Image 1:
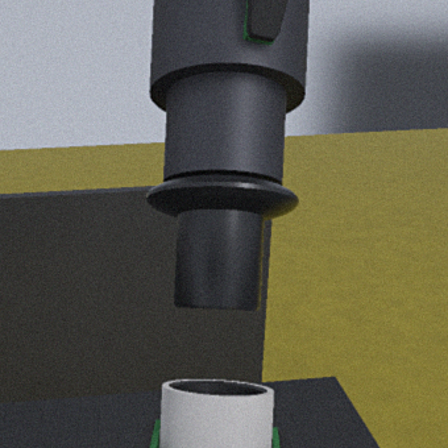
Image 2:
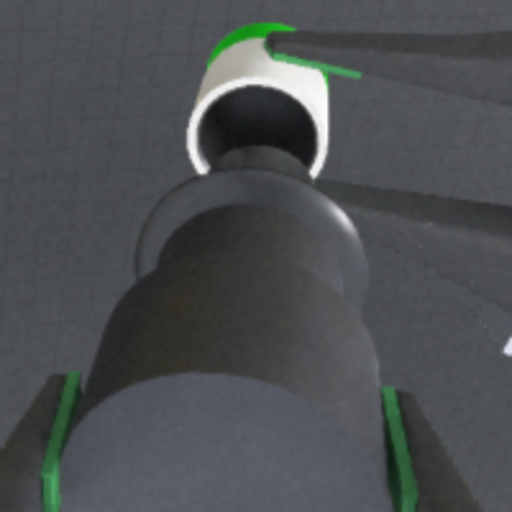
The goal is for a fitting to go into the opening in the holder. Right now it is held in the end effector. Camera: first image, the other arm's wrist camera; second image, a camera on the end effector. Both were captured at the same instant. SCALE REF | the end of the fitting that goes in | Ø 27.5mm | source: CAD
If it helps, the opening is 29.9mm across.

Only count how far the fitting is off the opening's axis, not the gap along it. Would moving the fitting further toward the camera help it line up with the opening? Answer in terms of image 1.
No
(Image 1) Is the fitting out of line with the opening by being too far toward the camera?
Yes
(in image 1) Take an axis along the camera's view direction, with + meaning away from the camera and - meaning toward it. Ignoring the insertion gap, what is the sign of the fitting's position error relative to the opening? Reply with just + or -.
-
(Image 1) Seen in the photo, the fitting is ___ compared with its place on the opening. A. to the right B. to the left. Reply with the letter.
B
